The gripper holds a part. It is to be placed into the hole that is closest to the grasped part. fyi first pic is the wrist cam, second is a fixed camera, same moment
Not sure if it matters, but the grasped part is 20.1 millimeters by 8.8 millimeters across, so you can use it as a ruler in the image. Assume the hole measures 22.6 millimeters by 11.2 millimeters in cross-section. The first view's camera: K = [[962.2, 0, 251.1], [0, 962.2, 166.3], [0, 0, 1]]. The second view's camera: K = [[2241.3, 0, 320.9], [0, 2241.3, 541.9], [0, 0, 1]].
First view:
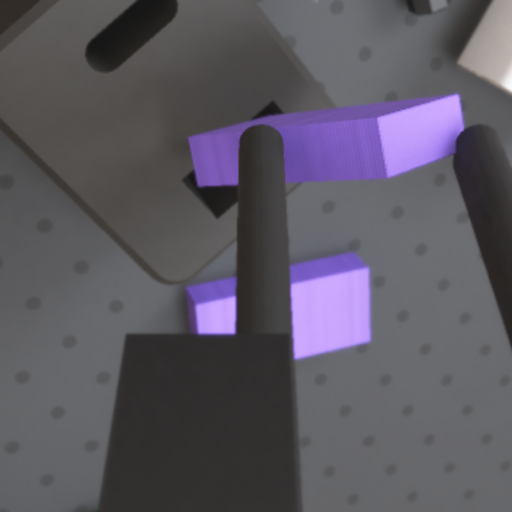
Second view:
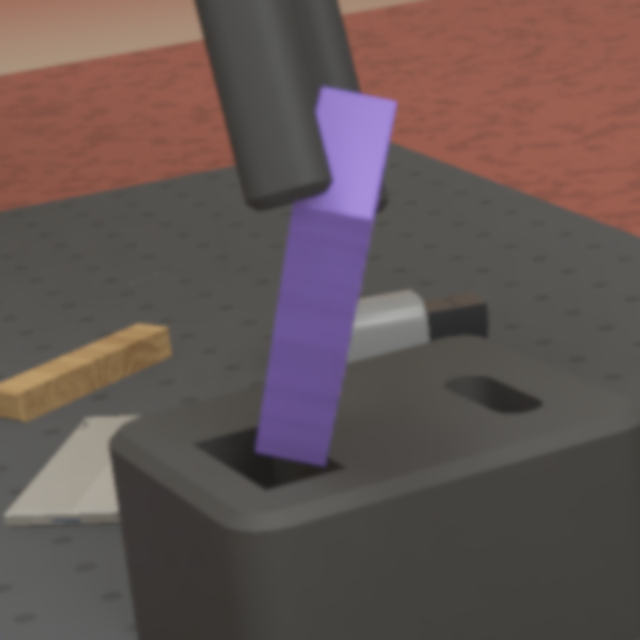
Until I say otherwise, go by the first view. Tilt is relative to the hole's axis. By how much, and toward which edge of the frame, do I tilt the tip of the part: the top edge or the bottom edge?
18° toward the top edge
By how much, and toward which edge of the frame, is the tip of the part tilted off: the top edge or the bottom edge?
18° toward the bottom edge
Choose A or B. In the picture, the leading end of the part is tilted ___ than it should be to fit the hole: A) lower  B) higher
A
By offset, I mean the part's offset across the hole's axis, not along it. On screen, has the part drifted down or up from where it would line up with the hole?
Up
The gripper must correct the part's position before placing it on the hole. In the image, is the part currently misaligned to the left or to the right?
To the left
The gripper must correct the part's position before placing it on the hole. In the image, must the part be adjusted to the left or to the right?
To the right
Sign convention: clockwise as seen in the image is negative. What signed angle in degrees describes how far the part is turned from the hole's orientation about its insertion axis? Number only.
-36
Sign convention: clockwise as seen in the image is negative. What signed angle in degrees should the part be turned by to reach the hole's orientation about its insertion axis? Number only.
36
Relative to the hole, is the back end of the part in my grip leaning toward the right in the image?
Yes
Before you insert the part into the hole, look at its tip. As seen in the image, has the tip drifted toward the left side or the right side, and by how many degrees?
The left side, 26 degrees
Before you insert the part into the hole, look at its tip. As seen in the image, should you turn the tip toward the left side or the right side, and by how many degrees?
The right side, 26 degrees
